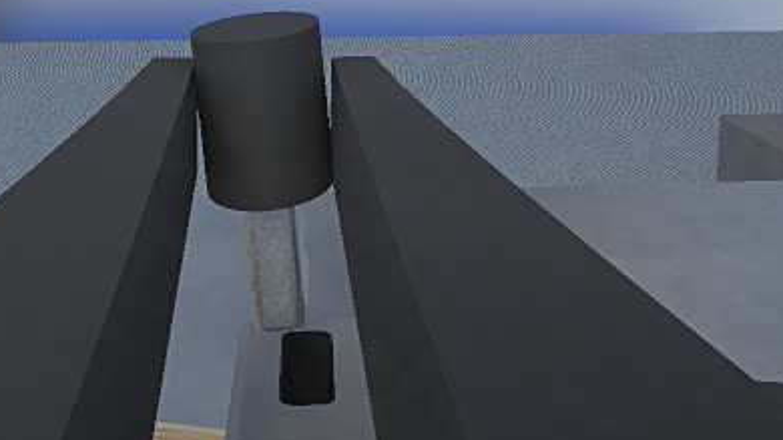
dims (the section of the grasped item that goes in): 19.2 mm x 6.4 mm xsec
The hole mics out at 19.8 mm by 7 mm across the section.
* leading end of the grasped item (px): [283, 300]
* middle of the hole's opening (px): [306, 365]
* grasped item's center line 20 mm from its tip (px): [267, 148]
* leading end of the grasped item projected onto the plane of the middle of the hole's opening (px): [285, 366]
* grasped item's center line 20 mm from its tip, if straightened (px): [278, 149]
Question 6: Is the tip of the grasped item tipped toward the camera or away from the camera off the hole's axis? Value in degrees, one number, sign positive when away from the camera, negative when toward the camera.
-1.3
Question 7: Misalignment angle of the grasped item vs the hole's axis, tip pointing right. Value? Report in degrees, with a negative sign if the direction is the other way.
3.9
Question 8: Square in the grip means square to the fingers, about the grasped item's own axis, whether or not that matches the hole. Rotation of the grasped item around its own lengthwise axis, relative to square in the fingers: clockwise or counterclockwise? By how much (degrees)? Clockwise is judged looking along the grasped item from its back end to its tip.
clockwise, 3.3 degrees
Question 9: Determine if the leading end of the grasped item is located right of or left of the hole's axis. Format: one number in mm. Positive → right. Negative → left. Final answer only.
-2.7
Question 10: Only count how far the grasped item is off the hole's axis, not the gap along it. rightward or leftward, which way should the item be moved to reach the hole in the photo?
rightward
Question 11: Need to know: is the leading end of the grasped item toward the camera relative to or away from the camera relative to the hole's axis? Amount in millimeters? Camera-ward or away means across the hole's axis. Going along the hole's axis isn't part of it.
0.0 mm
